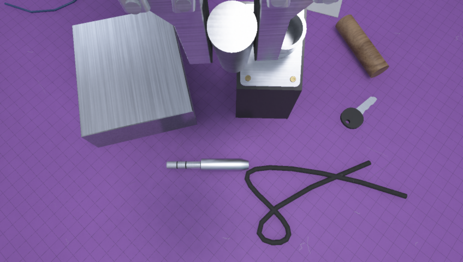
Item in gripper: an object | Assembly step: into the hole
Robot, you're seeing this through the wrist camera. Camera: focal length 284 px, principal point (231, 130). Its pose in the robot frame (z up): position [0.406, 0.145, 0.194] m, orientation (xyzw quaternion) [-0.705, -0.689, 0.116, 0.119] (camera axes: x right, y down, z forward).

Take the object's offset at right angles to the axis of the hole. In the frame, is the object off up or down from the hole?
down
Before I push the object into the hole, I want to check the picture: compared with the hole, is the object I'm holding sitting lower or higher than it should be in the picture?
lower
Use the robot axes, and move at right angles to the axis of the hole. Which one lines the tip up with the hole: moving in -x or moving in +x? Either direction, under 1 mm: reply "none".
-x
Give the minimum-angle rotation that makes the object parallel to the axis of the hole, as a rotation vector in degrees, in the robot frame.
[0, 3, 0]
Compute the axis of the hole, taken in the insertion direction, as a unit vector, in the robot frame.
[-0.47, 0.02, -0.88]
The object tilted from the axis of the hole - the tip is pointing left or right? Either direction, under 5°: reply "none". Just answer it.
none
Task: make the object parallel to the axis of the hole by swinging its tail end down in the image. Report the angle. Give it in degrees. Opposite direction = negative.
3
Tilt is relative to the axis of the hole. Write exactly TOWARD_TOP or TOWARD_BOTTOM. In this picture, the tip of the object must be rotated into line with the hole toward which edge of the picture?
TOWARD_TOP
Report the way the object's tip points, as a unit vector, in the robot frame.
[-0.43, 0.03, -0.90]
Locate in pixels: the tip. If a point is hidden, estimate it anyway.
(233, 58)
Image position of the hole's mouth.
(286, 28)
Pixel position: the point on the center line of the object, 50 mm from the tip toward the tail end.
(232, 39)
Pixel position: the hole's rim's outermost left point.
(269, 28)
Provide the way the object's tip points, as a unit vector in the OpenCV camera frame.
[0.02, -0.11, 0.99]
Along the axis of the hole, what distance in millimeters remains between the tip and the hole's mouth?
Unclear from nearly end-on: about 0 to 10 mm. A side view would help.
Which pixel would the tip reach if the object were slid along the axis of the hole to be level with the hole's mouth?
(233, 58)
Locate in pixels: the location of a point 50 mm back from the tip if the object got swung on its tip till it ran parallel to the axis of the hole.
(233, 45)
